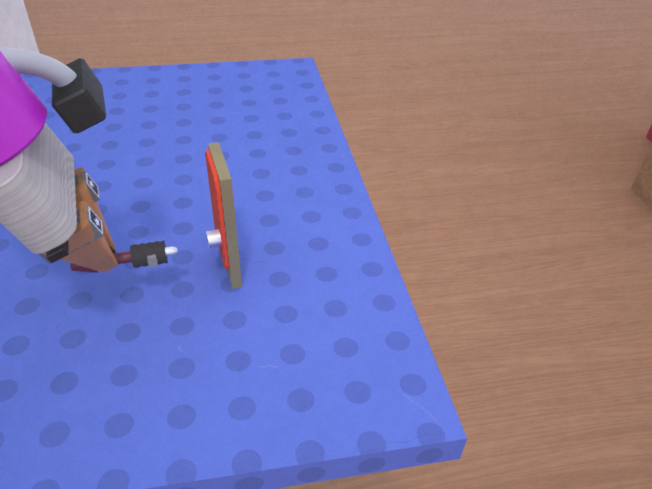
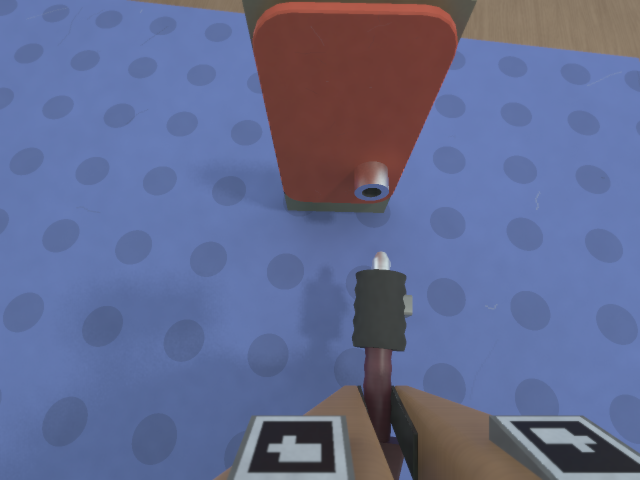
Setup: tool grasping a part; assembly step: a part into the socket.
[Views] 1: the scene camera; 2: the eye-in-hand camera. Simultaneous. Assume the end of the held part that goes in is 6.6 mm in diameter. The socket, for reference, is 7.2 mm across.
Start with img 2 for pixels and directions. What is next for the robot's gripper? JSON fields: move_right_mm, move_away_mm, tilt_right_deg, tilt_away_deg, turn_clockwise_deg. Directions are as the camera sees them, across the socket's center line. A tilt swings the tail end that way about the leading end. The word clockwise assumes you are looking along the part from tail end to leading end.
{"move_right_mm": -2.8, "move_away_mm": -2.7, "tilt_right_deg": 4, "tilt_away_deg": 1, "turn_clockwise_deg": 0}
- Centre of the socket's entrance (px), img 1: (207, 239)
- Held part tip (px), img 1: (177, 250)
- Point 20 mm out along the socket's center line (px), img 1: (181, 244)
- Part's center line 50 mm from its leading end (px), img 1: (109, 259)
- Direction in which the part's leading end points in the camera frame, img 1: [0.97, -0.14, 0.19]
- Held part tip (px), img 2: (381, 253)
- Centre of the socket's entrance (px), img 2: (371, 192)
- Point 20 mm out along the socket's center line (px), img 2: (373, 240)
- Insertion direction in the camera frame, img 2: [0.03, -0.94, 0.35]
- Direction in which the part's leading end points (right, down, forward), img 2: [0.10, -0.93, 0.35]
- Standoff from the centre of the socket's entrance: 23.9 mm
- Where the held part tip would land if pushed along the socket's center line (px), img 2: (378, 195)
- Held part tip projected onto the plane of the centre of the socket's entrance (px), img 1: (208, 244)
